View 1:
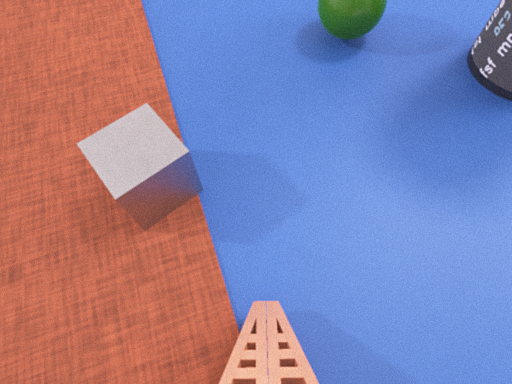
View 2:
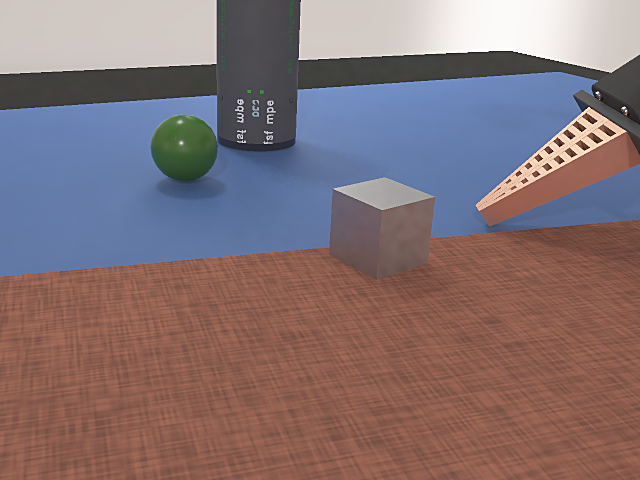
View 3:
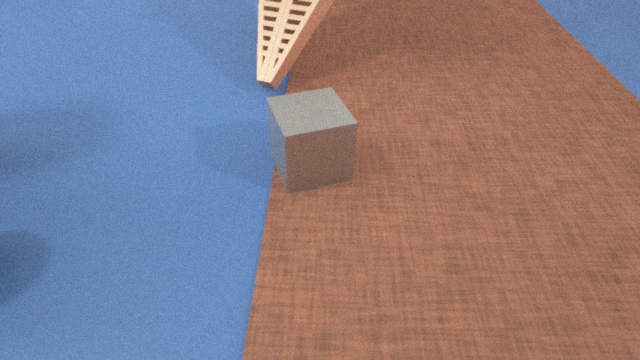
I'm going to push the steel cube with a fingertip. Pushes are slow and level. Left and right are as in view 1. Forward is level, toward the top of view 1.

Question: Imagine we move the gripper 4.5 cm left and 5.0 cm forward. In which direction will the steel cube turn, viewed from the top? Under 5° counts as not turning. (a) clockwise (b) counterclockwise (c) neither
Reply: c
